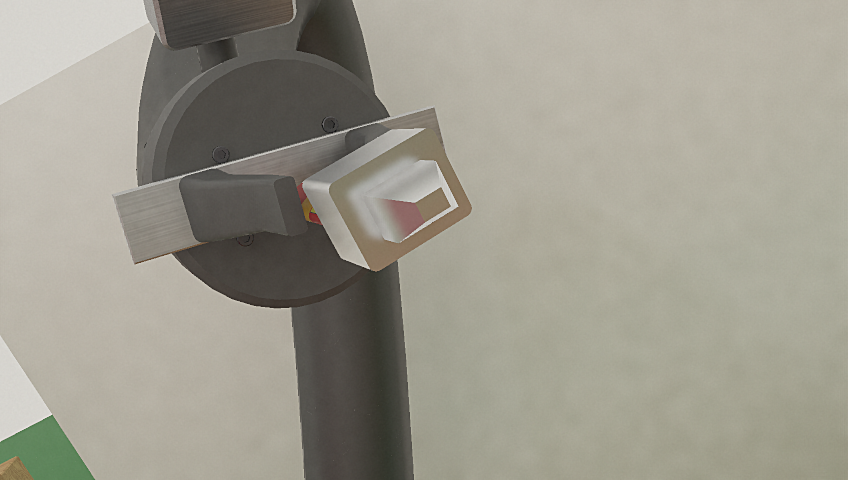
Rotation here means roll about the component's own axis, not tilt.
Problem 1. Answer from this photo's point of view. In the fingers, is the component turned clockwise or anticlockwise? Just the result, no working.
anticlockwise
